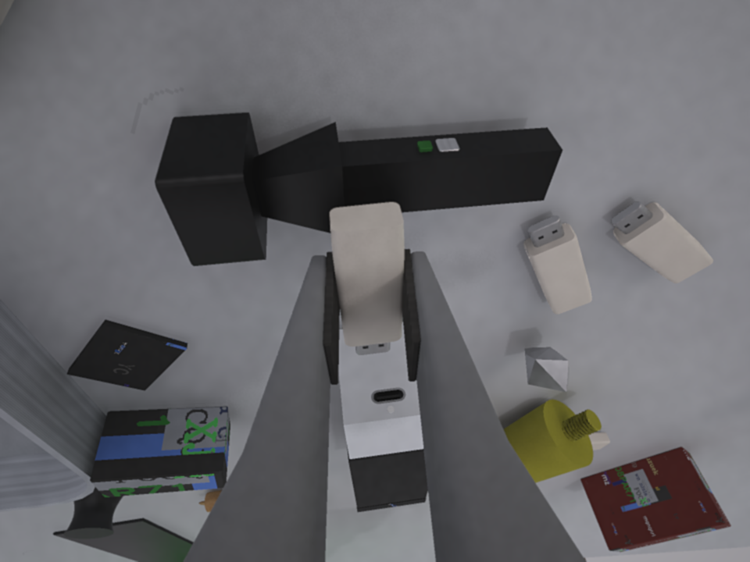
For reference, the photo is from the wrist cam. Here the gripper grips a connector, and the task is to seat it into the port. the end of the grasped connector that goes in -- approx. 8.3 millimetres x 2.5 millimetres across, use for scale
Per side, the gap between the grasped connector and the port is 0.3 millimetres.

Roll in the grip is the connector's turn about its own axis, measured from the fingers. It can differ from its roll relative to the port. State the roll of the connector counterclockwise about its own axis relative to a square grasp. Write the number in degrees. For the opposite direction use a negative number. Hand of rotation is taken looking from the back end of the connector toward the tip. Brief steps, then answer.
Across its tip, its midline runs from (356, 352) to (390, 347)
Square in the fingers, that would run from (355, 350) to (390, 349)
So it's rolled about 5° counterclockwise
So: +5
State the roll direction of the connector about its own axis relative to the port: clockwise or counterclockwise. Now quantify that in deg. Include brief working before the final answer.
Across its tip, its midline runs from (356, 352) to (390, 347)
Matched to the port, that would run from (356, 352) to (390, 347)
So it's rolled about 0°
So: 0°
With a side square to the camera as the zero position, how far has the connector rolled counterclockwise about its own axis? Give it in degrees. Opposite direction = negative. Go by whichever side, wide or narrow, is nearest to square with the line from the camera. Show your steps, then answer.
Across its tip, its midline runs from (356, 352) to (390, 347)
Square to the camera, that would run from (355, 350) to (390, 349)
So it's rolled about 5° counterclockwise
So: +5
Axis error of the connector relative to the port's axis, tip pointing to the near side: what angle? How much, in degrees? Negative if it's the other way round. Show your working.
Tip at (373, 349)
30 mm back along its center line: (368, 261)
If it were straight, that would be at (370, 266)
The difference has a component of 5.5 px to the far side
At about 3.96 px/mm, that's 5.5 / 3.96 = 1.4 mm
Its back end leans asin(1.4 / 30) = 3° that way, so its tip points to the near side
So: +3
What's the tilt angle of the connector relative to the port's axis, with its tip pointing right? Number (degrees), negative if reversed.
+1
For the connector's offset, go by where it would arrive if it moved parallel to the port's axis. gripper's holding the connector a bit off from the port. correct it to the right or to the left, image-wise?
to the right
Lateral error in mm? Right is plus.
-3.9 mm
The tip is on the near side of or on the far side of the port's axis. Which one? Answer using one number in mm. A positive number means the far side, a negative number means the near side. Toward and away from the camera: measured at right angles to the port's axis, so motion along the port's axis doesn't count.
-1.6
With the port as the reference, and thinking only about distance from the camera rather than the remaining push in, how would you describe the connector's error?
Closer to the camera than the target
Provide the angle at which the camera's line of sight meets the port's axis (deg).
25°
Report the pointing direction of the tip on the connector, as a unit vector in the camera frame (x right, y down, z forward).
[0.03, 0.67, 0.74]
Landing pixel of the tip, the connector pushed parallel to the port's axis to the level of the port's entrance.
(374, 401)
